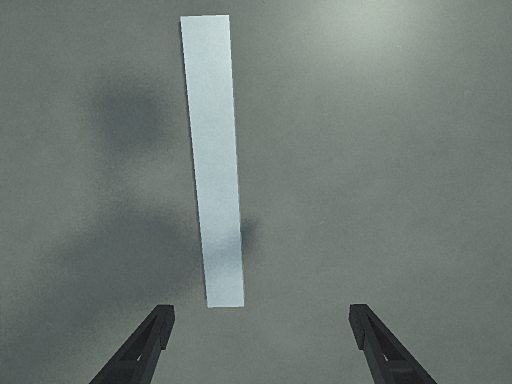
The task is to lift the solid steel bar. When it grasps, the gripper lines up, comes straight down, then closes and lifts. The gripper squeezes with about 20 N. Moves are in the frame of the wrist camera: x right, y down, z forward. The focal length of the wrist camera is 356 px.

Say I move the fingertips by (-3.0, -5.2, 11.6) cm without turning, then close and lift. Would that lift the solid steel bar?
Yes

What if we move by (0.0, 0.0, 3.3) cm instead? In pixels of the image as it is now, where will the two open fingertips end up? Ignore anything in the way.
(191, 287) and (329, 286)

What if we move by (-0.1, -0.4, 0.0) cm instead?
(171, 300) and (346, 299)

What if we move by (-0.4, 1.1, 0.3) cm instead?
(166, 338) and (336, 337)

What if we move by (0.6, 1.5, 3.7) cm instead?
(205, 316) and (341, 316)

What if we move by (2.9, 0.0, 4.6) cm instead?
(254, 280) and (383, 280)

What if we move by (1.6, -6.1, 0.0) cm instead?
(219, 145) and (394, 143)
